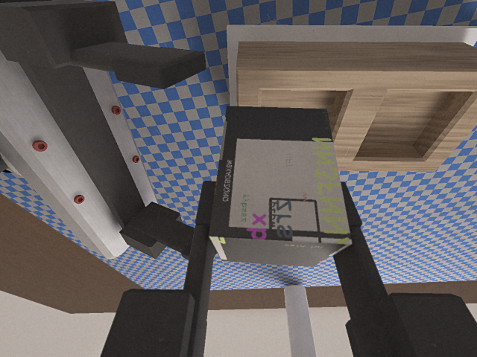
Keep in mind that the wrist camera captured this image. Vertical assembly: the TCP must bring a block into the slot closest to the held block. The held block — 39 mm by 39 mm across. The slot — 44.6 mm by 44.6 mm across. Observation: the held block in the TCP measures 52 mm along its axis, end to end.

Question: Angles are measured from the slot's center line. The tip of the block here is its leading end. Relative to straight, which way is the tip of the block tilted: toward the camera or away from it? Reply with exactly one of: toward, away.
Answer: toward

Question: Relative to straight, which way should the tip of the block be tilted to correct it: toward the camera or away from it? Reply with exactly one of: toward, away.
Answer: away

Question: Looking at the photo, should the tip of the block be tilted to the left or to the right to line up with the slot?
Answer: To the left.

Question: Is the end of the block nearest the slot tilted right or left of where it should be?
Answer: right

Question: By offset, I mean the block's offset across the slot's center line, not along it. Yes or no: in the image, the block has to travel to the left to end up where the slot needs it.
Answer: No

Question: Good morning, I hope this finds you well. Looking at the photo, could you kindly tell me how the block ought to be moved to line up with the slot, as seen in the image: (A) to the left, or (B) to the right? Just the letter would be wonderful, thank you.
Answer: B

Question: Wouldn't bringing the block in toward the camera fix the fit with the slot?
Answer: No
